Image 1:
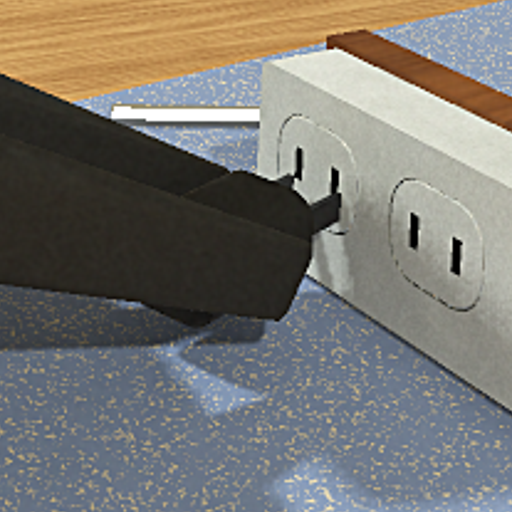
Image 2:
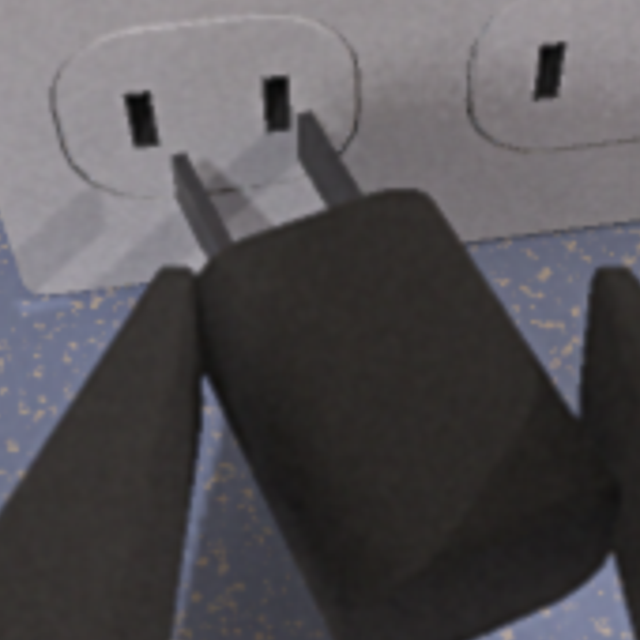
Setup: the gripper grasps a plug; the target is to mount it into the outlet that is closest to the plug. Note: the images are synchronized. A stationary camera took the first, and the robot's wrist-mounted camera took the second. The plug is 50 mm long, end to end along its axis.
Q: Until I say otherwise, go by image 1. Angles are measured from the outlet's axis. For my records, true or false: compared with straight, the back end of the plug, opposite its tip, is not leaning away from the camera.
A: True
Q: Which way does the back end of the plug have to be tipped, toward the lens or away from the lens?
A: Away from the lens
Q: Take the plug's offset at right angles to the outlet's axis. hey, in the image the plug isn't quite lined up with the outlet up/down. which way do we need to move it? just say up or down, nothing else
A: up
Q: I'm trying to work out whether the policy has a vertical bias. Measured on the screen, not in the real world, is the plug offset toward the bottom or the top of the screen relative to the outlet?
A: Bottom
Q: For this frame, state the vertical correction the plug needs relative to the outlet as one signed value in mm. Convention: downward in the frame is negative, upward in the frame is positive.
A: +4.5 mm
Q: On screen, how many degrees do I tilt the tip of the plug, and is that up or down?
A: 8°, down
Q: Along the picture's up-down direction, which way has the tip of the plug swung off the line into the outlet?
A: Upward
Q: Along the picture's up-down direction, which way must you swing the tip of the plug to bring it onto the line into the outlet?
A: Downward
